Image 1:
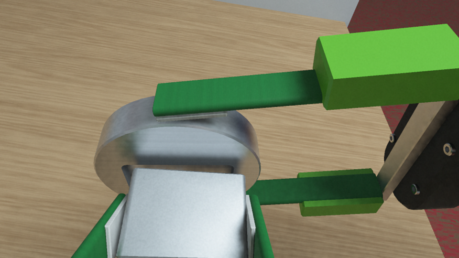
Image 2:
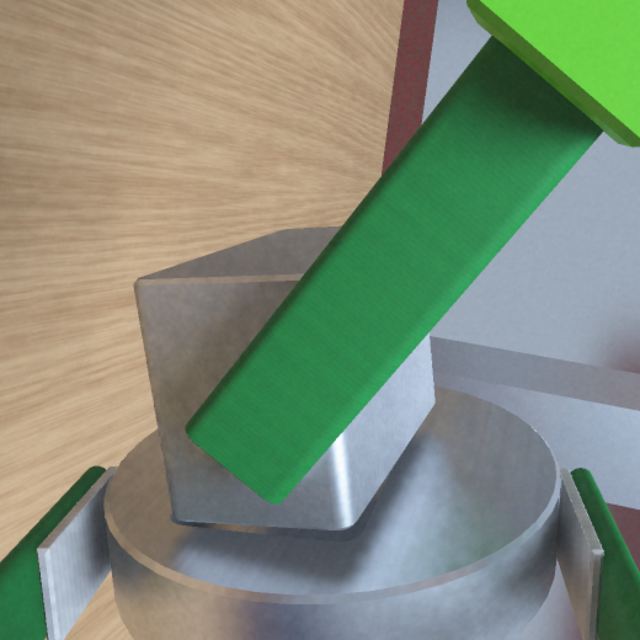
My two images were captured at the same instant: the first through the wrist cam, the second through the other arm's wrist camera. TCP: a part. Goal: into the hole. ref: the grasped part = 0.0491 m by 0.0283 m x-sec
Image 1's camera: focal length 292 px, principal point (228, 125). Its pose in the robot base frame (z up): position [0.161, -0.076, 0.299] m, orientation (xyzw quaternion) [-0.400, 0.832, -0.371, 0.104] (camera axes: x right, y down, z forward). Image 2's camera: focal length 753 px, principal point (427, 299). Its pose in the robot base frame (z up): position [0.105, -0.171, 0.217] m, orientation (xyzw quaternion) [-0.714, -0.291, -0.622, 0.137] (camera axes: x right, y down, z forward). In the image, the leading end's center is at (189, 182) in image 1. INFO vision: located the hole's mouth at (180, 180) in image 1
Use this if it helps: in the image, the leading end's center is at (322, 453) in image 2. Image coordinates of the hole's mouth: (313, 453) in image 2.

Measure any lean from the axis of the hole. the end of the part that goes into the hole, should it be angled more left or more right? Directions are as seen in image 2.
left
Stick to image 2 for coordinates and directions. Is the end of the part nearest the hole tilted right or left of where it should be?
right
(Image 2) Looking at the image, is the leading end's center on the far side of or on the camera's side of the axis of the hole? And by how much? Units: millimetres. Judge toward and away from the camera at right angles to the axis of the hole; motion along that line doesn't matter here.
5.6 mm to the camera's side
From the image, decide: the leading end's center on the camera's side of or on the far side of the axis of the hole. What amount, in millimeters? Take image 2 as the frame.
5.6 mm to the camera's side
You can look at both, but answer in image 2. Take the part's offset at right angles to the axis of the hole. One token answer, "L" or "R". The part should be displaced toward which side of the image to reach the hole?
L
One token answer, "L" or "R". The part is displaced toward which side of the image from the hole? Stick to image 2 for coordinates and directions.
R
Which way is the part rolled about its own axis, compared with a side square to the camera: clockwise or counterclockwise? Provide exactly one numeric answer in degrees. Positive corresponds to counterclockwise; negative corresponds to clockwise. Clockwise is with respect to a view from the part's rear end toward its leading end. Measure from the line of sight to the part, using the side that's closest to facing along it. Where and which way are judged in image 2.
-25.0
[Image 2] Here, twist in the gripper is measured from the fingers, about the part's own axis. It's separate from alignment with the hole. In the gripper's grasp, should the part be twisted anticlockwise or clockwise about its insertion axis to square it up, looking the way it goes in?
Anticlockwise
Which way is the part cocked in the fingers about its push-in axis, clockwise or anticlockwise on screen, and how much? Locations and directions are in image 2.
clockwise, 6.6°
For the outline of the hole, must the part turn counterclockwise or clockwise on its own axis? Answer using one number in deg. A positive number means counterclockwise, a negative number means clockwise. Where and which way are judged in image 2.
4.3
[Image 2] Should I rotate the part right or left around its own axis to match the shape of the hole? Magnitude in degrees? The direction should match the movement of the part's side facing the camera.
4.3 degrees right
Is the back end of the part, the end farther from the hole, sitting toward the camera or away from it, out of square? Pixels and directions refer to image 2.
Away from it
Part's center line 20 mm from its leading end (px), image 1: (186, 226)
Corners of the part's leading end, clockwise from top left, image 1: (134, 167), (244, 174), (234, 195), (140, 190)
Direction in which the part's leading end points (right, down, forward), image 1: [0.00, -0.84, 0.55]
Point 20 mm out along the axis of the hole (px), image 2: (308, 346)
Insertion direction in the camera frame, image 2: [0.00, 0.96, 0.27]
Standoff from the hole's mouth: 2.8 mm
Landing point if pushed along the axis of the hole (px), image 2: (323, 468)
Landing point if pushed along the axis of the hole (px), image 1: (189, 177)
